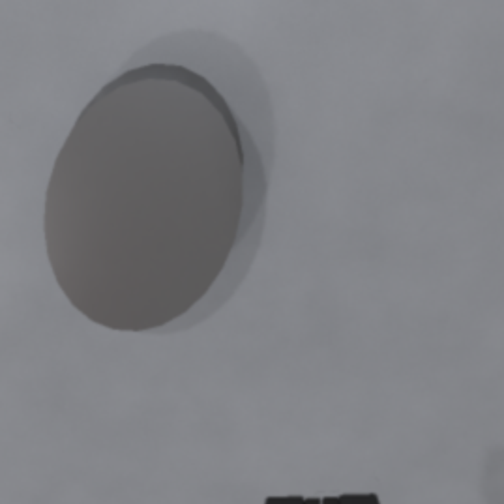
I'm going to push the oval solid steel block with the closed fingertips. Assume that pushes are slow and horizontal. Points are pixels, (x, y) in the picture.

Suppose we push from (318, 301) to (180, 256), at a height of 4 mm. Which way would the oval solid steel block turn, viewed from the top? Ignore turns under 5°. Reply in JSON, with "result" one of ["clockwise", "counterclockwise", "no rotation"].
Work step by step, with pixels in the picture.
In the picture, it goes mostly left.
The center of mass is at (145, 204).
The push's line passes below the center of mass.
Pushing left, below the center of mass, turns it clockwise.
Answer: {"result": "clockwise"}
